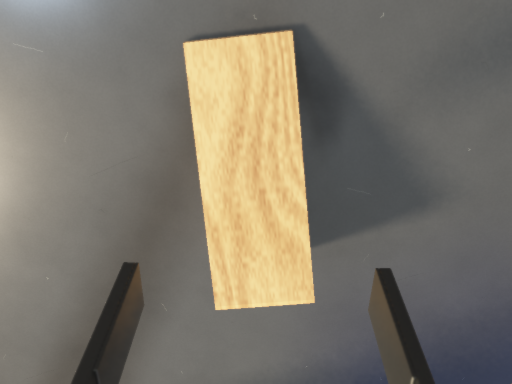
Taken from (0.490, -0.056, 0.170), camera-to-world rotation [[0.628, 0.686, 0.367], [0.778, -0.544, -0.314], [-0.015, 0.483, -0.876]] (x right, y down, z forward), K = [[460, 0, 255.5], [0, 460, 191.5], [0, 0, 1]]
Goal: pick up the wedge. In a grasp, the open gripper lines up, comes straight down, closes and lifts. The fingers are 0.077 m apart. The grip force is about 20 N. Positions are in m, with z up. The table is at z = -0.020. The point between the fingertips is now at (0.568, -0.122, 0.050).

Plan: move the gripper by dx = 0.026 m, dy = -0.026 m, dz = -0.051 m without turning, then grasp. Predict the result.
It's held firmly, and lifts cleanly.

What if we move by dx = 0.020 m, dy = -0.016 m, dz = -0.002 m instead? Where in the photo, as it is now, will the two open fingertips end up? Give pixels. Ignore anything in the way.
(151, 335) and (362, 340)

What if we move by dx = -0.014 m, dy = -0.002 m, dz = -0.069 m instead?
(150, 168) and (319, 171)
